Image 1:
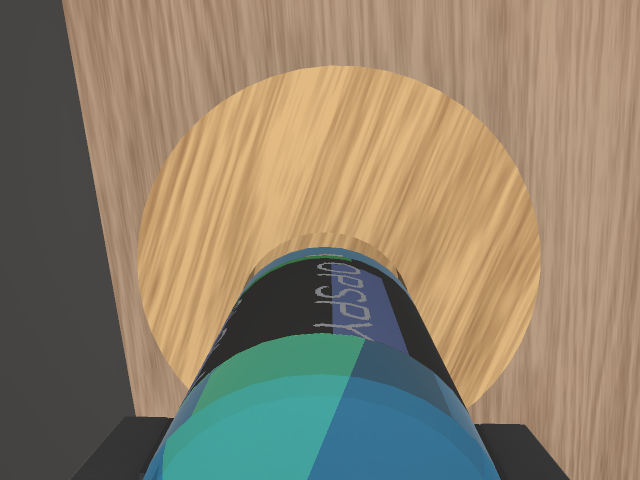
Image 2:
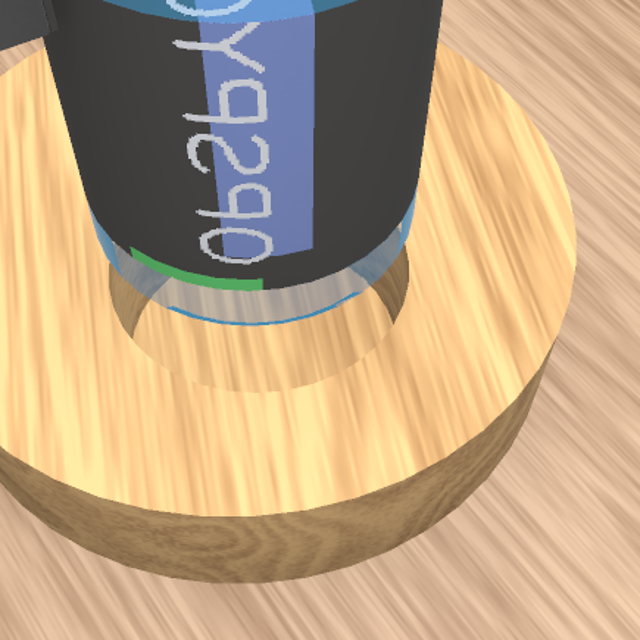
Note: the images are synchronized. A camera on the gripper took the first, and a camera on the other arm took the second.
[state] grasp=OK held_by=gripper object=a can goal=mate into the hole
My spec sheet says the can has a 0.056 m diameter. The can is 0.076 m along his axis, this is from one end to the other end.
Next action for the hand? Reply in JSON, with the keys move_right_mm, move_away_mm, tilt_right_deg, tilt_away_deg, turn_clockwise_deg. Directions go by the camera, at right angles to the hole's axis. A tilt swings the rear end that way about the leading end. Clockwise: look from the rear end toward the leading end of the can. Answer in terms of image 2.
{"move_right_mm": 0.2, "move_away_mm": -0.4, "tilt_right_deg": 0, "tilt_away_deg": 0, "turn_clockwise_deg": 0}
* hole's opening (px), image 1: (325, 316)
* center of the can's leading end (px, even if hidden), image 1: (324, 336)
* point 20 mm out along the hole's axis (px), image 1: (324, 342)
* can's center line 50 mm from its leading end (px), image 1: (323, 443)
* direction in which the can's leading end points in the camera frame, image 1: [0.02, -0.22, 0.97]
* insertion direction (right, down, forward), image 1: [0.02, -0.22, 0.97]
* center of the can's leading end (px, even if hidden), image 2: (255, 201)
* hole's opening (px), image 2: (259, 264)
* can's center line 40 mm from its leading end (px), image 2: (243, 14)
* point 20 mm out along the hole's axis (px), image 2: (255, 192)
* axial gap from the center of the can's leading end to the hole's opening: 17.2 mm
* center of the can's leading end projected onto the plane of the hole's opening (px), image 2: (258, 262)
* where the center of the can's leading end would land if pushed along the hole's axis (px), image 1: (325, 314)
